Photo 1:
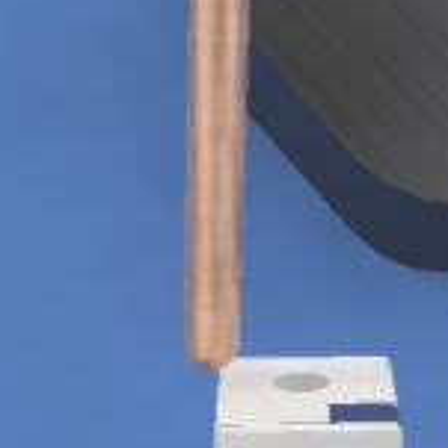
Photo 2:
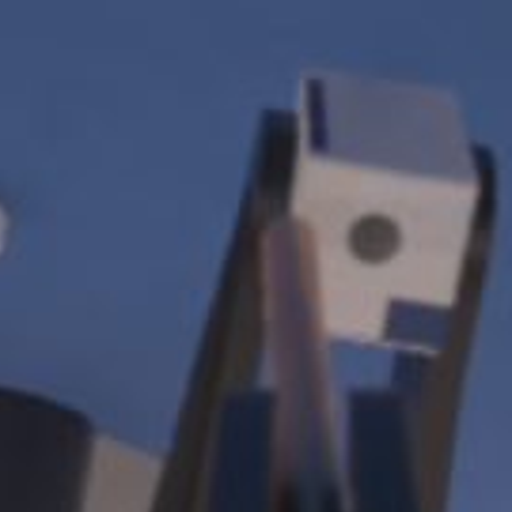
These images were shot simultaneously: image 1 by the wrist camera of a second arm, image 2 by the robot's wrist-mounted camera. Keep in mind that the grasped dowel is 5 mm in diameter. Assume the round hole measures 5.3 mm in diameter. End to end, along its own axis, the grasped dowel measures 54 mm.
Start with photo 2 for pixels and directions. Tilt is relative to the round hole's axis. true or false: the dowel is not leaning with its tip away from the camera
true
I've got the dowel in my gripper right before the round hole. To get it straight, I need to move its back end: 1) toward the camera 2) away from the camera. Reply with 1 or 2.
1
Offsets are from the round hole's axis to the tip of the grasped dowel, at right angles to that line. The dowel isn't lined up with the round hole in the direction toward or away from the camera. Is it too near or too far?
Too near
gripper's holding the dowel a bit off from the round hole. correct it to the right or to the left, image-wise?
to the right
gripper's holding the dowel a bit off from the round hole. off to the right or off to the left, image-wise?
to the left
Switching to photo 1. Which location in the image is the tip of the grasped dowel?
(210, 367)
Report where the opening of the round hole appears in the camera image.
(300, 382)
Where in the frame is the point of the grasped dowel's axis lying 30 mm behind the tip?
(218, 52)
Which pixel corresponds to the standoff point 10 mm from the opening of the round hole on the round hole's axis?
(299, 278)
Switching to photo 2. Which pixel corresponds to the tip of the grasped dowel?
(288, 229)
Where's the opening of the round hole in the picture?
(374, 239)
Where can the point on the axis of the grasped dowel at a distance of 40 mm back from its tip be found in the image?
(308, 476)
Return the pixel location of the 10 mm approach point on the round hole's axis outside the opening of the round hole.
(379, 280)
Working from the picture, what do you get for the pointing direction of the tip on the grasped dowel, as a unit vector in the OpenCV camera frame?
[-0.06, -0.45, 0.89]
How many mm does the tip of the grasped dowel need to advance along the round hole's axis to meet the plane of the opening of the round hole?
1.5 mm
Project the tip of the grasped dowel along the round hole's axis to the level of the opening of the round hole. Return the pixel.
(288, 223)
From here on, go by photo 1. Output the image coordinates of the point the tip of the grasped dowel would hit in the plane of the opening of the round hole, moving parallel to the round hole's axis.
(211, 382)
